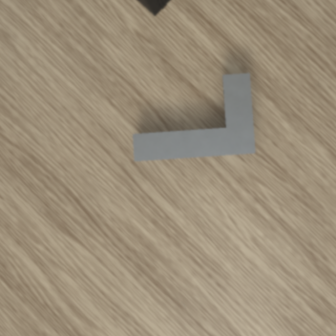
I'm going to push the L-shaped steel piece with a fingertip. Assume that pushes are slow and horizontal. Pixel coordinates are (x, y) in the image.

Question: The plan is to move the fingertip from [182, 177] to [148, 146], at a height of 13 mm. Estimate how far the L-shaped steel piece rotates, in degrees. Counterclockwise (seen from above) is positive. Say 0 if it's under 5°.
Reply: -14
